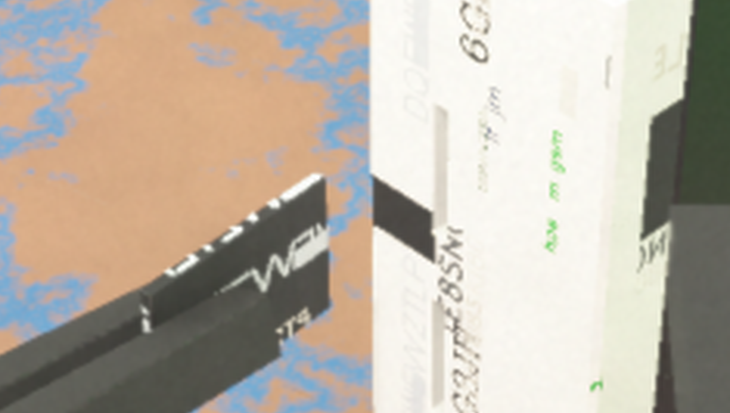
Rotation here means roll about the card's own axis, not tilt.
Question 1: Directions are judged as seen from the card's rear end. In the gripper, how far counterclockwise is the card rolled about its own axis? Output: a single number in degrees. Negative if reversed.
-20.9
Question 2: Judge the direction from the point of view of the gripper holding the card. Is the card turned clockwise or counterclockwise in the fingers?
Clockwise
